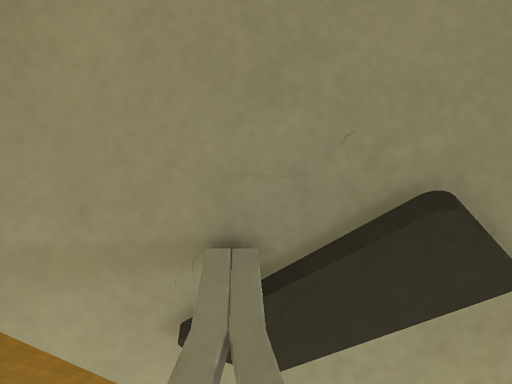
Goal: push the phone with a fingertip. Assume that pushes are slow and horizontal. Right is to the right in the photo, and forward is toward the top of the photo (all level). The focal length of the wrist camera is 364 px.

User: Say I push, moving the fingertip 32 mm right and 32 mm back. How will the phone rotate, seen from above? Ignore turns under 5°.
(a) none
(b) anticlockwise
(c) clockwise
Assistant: a
